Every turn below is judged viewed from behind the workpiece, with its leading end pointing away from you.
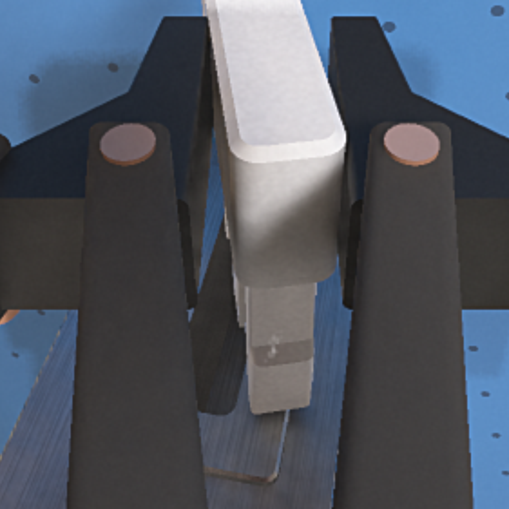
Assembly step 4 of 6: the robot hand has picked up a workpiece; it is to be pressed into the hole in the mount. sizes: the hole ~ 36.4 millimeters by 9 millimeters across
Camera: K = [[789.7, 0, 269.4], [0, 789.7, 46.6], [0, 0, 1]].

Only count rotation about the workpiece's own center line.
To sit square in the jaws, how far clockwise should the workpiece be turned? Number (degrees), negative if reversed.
9
